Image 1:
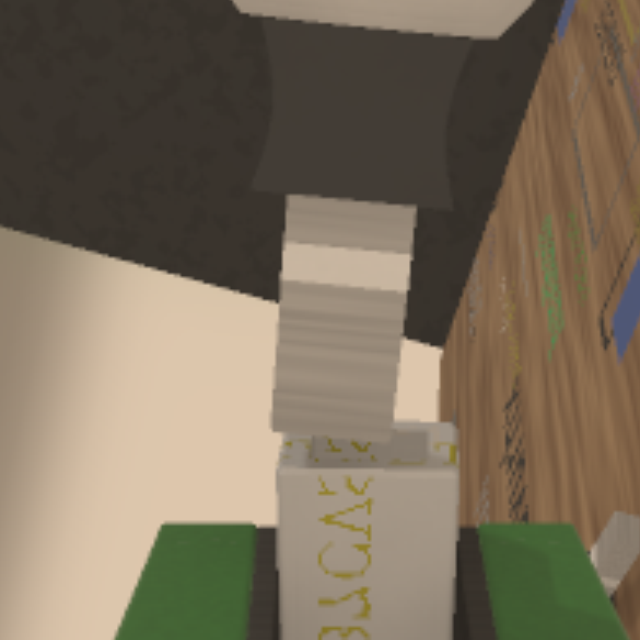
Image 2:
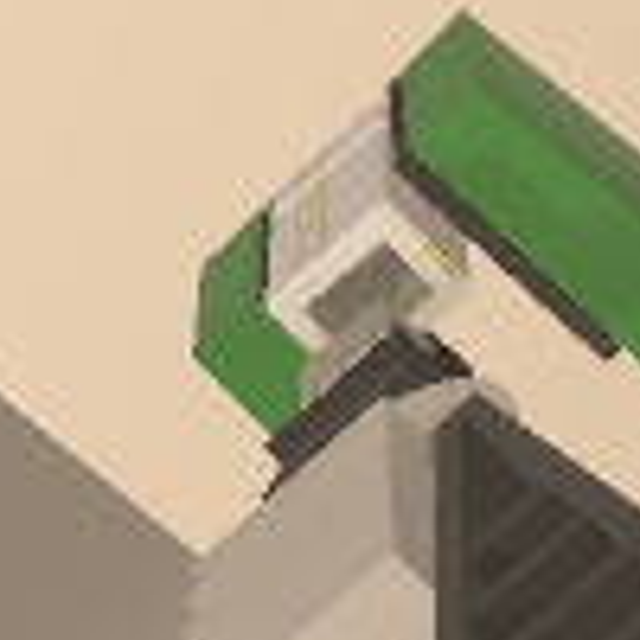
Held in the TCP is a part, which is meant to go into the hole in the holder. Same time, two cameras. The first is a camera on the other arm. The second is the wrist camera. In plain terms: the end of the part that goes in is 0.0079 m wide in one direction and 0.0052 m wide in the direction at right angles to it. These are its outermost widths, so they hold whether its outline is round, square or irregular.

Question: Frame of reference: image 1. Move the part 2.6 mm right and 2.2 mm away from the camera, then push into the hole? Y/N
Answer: No. Swing the part's tail end 5.1° left and 4.9° towards the camera, pivoting on its tip. Then make that move, and push it straight in.

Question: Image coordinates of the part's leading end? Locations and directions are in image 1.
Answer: (332, 427)

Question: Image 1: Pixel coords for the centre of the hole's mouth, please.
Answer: (369, 443)

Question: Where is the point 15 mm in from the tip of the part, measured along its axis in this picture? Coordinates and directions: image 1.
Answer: (353, 194)

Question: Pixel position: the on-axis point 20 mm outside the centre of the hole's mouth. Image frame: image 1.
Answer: (373, 140)

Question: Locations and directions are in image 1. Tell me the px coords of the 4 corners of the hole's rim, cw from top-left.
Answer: (312, 428), (428, 430), (429, 460), (307, 458)

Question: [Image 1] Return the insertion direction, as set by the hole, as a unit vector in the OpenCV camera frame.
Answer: [0.00, 0.86, 0.51]

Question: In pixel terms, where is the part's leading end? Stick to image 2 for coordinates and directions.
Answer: (366, 353)

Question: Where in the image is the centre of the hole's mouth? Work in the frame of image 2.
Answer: (368, 299)

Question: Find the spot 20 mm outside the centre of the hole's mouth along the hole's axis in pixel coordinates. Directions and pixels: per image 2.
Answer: (372, 422)

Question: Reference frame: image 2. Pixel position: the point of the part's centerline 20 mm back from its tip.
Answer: (370, 448)

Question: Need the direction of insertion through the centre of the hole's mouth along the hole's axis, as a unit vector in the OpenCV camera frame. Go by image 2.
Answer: [-0.02, -0.43, 0.90]

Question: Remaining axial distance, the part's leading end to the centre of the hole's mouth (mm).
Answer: 2.1 mm

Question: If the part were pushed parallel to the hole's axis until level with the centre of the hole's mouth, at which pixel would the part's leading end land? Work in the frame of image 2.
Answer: (365, 341)

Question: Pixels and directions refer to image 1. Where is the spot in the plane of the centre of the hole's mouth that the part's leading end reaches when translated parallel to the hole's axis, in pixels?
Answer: (332, 456)
